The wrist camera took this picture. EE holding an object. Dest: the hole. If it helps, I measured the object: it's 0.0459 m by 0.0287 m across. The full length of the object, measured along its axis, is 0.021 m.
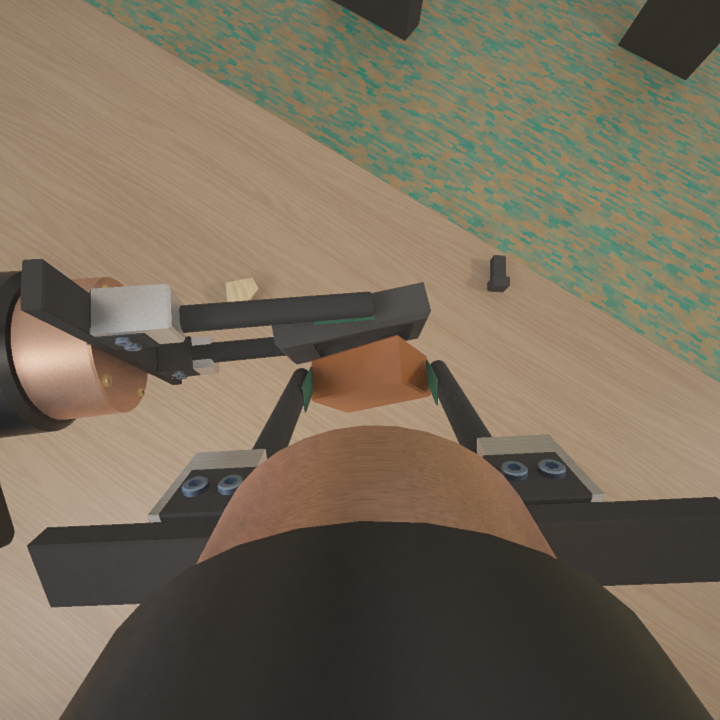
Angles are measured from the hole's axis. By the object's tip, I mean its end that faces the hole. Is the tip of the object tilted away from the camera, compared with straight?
Yes
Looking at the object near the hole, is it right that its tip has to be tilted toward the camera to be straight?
Yes
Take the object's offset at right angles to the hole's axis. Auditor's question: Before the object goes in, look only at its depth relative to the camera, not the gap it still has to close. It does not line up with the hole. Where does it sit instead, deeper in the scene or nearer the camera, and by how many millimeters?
Nearer the camera, 4 mm
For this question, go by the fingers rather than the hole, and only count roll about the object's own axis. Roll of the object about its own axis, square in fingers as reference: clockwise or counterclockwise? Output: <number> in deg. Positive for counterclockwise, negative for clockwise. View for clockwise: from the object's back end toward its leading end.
30
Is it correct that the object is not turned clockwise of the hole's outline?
Yes
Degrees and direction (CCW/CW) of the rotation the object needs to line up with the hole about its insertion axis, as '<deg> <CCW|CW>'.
30 CW
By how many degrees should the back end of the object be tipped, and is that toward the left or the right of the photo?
9°, toward the right.
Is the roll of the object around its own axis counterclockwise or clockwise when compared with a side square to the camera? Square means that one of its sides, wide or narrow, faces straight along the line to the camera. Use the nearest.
counterclockwise
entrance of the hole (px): [364, 341]
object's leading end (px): [368, 356]
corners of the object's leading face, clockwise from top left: [314, 359], [396, 334], [423, 354], [346, 374]
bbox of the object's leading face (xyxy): [314, 334, 423, 374]
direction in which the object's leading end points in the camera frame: [-0.04, -0.93, 0.37]
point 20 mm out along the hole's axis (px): [373, 381]
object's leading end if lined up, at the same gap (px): [368, 359]
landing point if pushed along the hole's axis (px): [364, 339]
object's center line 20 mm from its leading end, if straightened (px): [378, 398]
